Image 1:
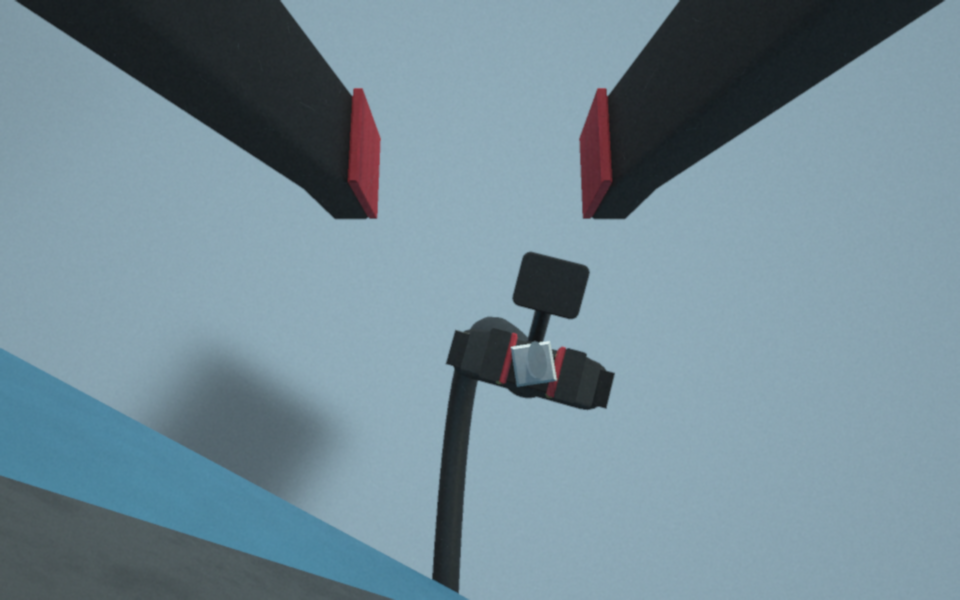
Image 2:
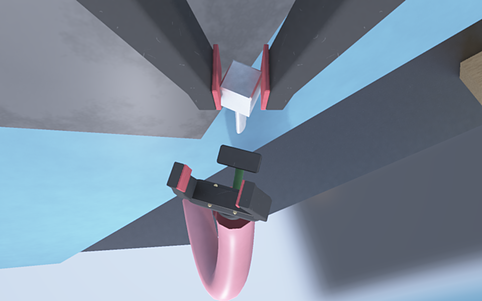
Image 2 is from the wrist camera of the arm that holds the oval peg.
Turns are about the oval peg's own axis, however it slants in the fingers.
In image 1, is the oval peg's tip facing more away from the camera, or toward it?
Toward
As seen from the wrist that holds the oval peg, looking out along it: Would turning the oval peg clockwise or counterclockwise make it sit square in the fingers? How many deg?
Counterclockwise, 24°
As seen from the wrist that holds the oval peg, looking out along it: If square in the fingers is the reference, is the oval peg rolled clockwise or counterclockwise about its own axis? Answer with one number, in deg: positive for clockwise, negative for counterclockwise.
24
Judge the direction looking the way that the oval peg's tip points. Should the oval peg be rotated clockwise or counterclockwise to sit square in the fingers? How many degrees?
Counterclockwise, 24°
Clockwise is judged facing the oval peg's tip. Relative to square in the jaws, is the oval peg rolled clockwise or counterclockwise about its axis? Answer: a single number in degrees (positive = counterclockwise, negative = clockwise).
24
